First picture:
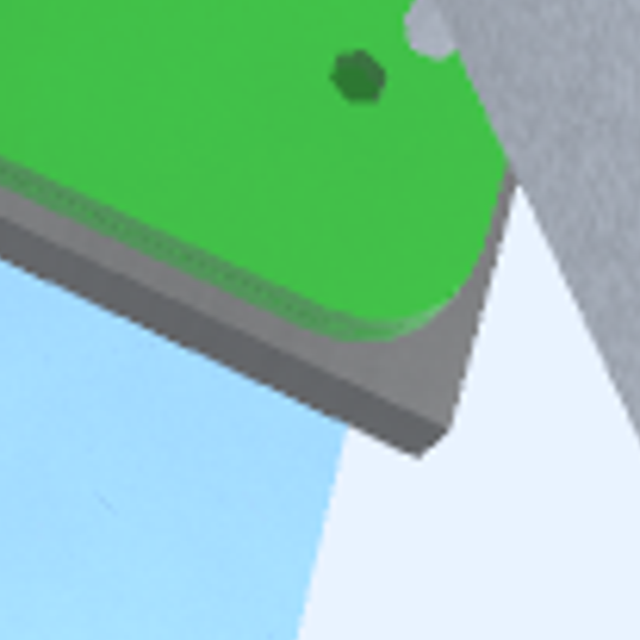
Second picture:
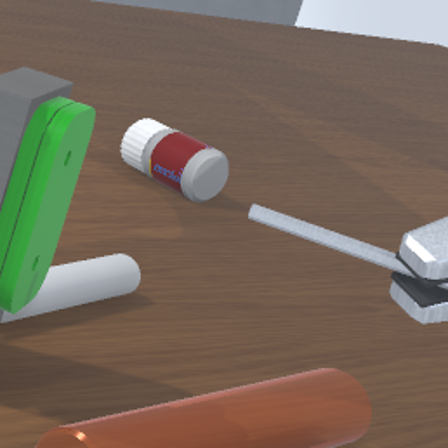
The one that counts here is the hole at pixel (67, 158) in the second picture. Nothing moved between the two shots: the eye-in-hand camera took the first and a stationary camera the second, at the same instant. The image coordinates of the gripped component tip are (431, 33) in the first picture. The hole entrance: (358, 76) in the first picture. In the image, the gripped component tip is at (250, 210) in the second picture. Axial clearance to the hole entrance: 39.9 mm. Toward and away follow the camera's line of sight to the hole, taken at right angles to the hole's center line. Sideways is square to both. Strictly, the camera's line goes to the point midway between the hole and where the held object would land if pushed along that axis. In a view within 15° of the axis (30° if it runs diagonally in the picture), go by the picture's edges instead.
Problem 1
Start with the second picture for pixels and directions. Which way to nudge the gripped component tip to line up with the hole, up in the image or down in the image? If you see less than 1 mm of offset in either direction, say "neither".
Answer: Down
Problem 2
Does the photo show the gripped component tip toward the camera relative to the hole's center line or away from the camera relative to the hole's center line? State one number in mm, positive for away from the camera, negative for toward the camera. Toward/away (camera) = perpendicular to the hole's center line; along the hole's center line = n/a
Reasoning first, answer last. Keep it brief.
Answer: The second picture: leading end at (250, 210), hole at (67, 158)
The first picture: leading end at (431, 33), hole at (358, 76)
Let g be the gap along the axis, d the offset away from the second picture's camera, and s the offset downward in the second picture
s ≈ -2.8 mm
In the second picture it looks 40.9 mm out along the axis: 0.98 g + 0.21 d = 40.9
In the first picture it looks 4.8 mm out along the axis: 0.34 g - 0.94 d + 0.04 s = 4.8
Solving: g = 39.8 mm, d = 9.2 mm
=> 9.2
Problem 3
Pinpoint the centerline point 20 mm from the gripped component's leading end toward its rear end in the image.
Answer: (344, 244)
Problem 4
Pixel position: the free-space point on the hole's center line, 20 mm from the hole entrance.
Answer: (152, 189)
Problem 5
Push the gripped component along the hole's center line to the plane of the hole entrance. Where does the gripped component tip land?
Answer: (79, 150)
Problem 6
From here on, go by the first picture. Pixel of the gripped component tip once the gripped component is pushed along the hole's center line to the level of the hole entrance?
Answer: (329, 196)
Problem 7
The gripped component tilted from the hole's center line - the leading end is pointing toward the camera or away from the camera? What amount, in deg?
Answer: 0°
